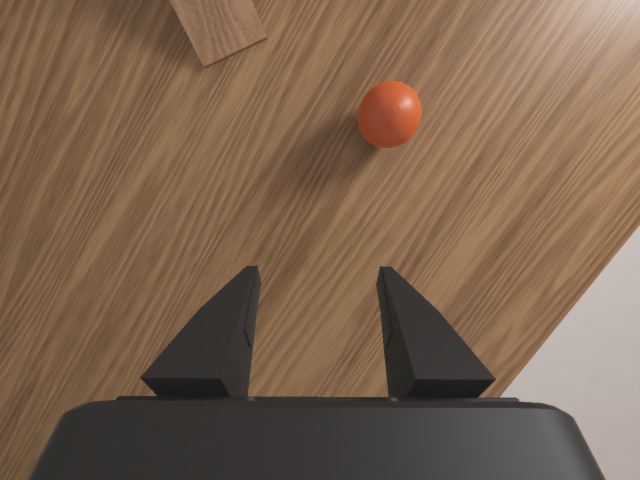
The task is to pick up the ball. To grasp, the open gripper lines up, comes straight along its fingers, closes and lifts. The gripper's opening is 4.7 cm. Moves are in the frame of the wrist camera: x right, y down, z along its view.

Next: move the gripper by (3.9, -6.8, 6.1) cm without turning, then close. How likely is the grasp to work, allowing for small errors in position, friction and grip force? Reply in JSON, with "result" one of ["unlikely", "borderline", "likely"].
{"result": "unlikely"}
